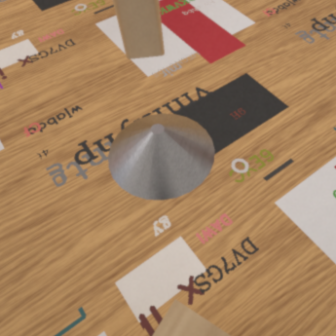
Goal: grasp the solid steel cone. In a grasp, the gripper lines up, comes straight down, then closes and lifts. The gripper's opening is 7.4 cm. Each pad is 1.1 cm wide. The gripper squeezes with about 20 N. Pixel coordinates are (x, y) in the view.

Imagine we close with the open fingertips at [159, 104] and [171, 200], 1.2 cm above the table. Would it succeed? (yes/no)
no
